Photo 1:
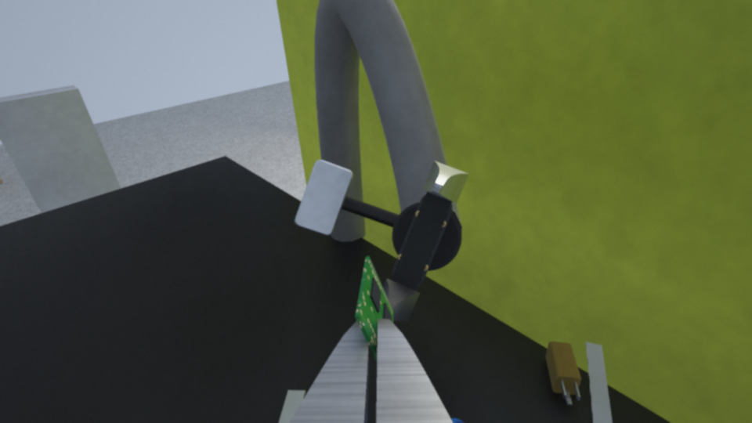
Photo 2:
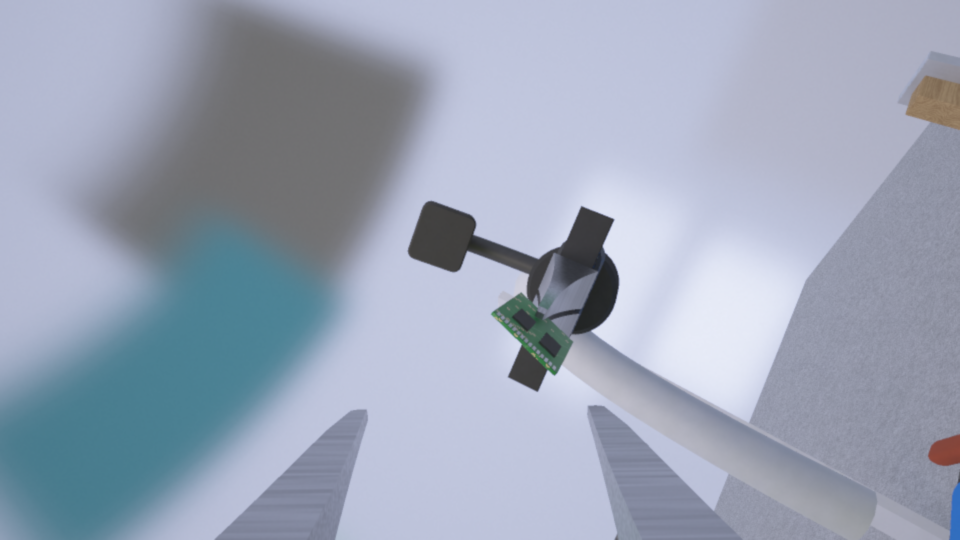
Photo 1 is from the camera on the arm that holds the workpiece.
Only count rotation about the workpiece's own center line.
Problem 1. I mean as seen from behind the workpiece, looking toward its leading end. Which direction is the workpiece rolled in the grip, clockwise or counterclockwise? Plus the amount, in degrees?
20° counterclockwise

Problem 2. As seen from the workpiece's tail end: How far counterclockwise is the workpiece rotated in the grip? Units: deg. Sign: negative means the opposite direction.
20
